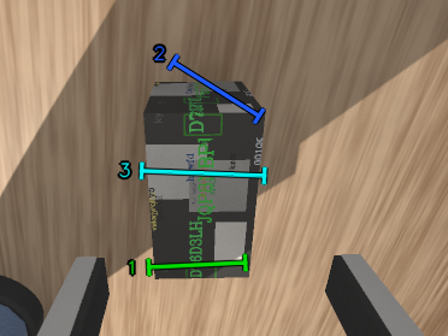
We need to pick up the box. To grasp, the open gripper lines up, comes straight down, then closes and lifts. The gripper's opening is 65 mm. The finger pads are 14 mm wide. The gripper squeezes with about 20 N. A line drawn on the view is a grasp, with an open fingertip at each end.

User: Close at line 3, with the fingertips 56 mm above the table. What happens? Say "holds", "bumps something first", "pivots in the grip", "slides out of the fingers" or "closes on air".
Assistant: holds
